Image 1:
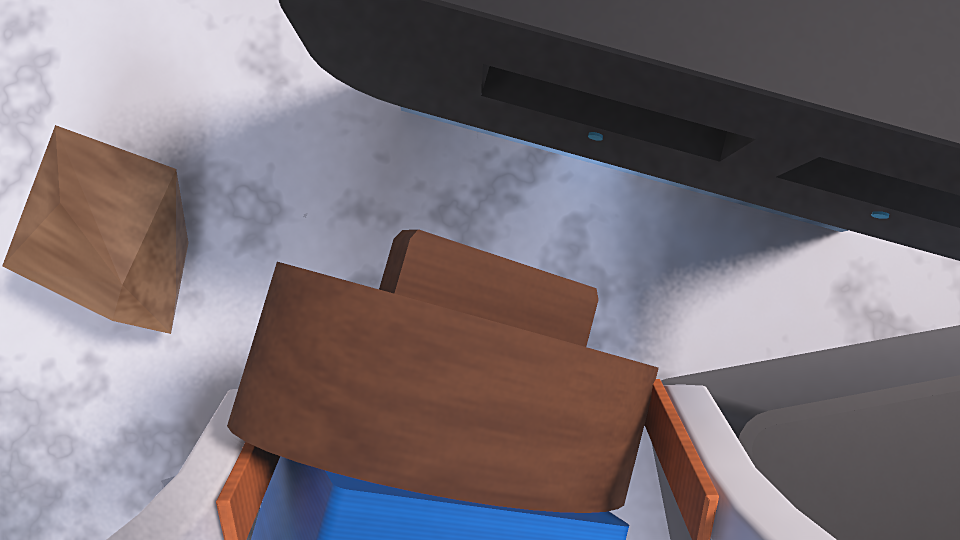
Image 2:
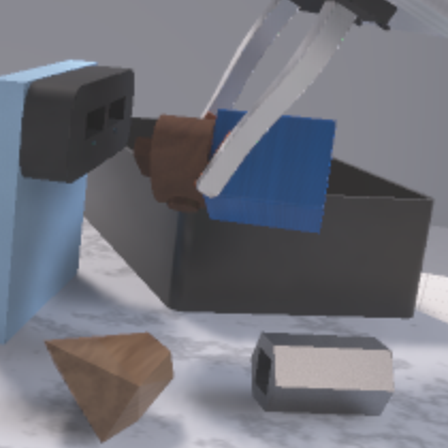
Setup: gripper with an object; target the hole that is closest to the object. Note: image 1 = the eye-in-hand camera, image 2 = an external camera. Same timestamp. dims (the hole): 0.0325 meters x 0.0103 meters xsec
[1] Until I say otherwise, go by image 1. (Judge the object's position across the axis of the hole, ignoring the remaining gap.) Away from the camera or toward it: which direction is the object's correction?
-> Toward the camera.
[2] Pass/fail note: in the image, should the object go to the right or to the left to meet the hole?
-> To the right
